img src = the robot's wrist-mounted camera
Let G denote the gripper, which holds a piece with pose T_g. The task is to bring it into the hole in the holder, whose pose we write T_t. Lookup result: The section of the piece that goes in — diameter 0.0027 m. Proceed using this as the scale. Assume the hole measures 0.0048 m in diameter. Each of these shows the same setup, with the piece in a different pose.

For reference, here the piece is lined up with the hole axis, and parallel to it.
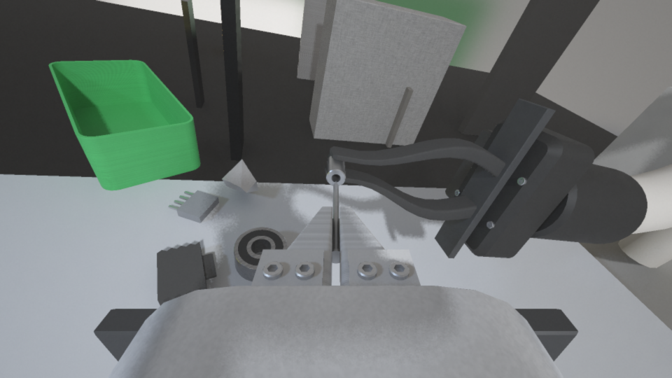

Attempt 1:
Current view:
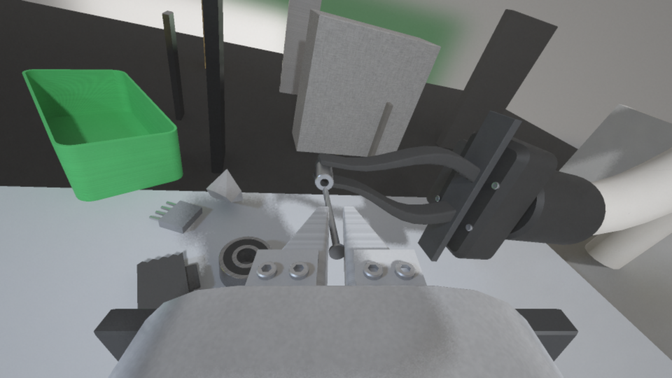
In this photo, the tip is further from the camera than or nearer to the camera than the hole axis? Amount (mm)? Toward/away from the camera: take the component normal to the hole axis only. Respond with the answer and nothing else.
1 mm nearer
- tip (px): (324, 187)
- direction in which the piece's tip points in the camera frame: [-0.12, -0.43, 0.89]

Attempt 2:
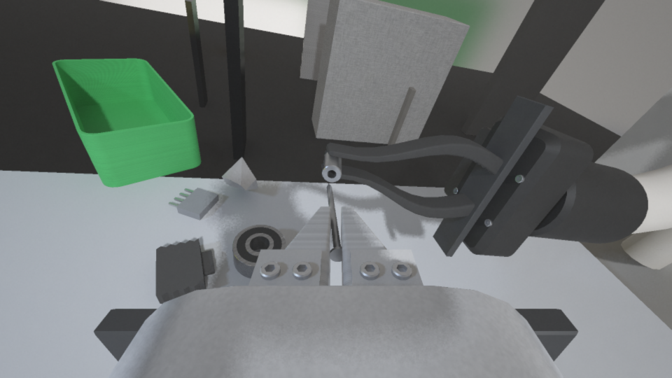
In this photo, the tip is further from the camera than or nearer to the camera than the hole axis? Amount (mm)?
3 mm further
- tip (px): (328, 183)
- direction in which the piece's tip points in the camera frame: [-0.09, -0.49, 0.87]

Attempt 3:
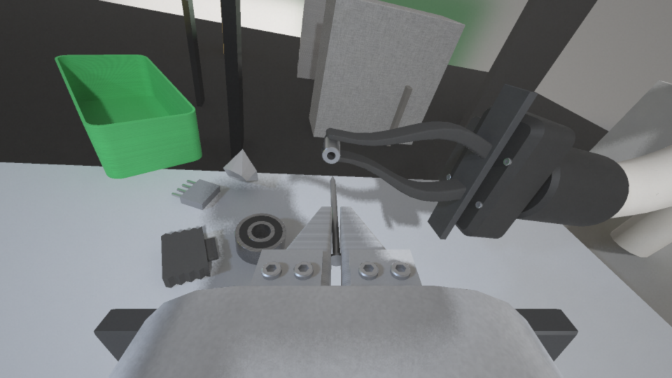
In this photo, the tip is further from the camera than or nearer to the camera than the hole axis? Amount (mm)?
3 mm further
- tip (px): (332, 176)
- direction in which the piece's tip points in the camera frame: [-0.04, -0.60, 0.80]

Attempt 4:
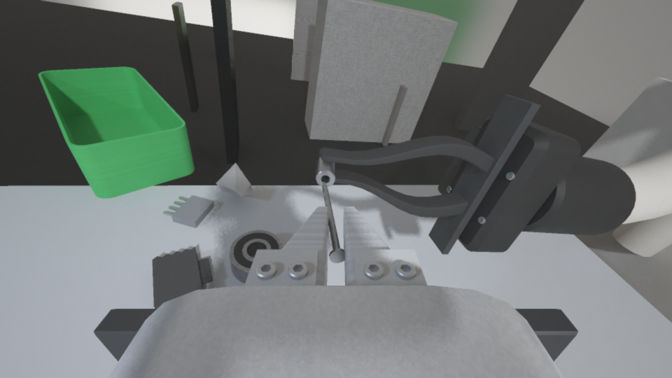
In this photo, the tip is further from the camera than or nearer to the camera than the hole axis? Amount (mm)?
1 mm nearer
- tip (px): (323, 181)
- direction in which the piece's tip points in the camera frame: [-0.13, -0.52, 0.85]

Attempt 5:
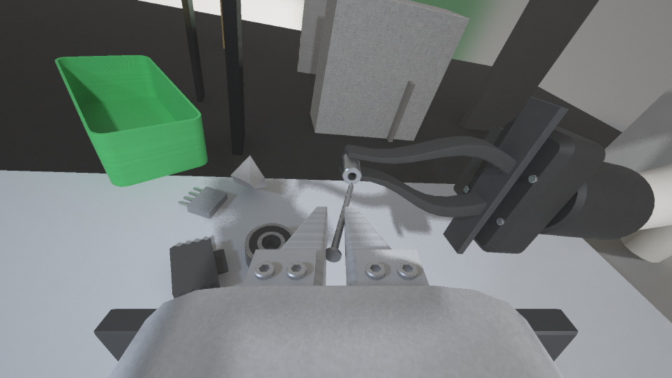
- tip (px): (352, 182)
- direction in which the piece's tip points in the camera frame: [0.18, -0.50, 0.85]

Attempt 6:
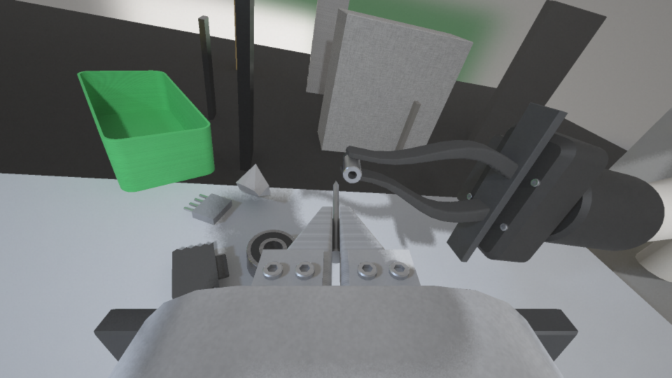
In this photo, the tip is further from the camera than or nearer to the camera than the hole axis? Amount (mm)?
0 mm
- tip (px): (335, 181)
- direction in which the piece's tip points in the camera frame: [0.00, -0.52, 0.85]

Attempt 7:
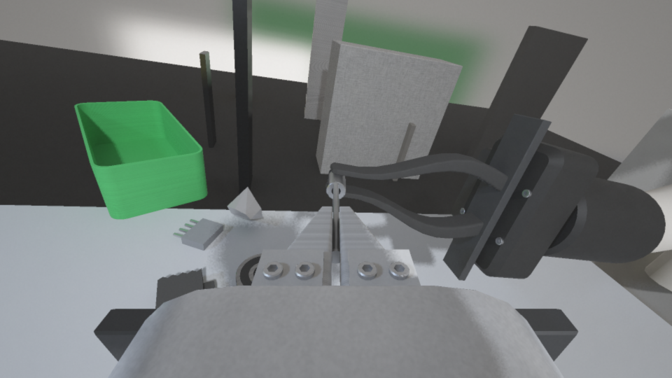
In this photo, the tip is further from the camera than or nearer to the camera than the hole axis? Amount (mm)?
6 mm nearer
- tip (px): (335, 181)
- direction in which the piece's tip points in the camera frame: [0.00, -0.52, 0.85]
